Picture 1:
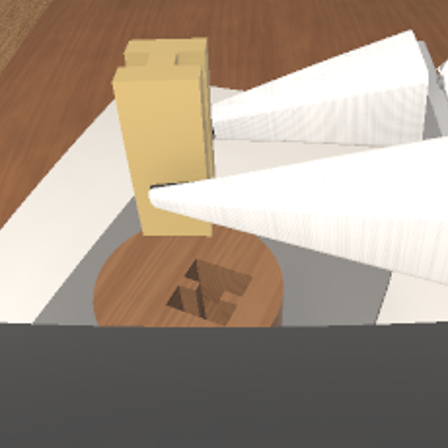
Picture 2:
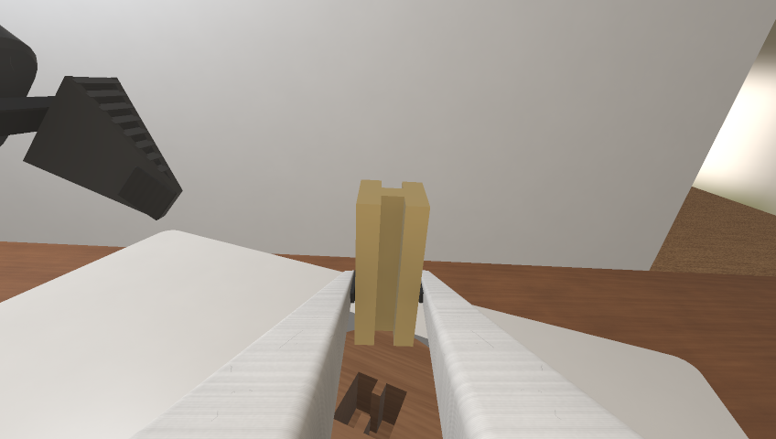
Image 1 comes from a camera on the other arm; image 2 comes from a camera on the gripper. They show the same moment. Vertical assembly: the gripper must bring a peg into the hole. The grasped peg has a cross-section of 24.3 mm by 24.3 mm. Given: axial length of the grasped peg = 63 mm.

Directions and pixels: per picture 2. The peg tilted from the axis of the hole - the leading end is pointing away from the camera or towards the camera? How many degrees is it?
1.6° away
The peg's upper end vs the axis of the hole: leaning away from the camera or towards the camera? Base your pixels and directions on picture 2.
towards
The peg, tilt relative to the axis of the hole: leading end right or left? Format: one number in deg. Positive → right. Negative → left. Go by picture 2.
1.5
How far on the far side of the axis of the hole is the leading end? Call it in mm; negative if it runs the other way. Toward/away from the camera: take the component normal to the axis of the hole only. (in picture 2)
7.2
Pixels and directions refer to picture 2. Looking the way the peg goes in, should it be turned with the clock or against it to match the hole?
With it
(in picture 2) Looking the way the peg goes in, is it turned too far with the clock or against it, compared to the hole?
Against it
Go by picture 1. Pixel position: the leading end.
(180, 210)
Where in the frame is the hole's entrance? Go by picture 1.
(209, 290)
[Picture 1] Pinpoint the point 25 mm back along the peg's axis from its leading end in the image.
(173, 158)
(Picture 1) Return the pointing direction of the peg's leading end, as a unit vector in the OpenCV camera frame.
[0.00, 0.67, 0.75]
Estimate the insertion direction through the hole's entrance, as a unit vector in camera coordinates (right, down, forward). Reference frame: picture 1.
[0.03, 0.69, 0.73]
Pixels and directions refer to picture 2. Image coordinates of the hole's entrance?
(371, 404)
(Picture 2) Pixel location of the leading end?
(383, 324)
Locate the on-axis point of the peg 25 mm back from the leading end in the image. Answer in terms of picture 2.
(386, 278)
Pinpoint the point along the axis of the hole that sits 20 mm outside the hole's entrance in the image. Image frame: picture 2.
(374, 375)
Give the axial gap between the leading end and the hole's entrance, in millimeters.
44.1
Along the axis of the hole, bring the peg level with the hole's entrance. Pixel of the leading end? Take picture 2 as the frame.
(377, 391)
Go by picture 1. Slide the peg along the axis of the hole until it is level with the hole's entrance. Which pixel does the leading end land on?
(193, 285)
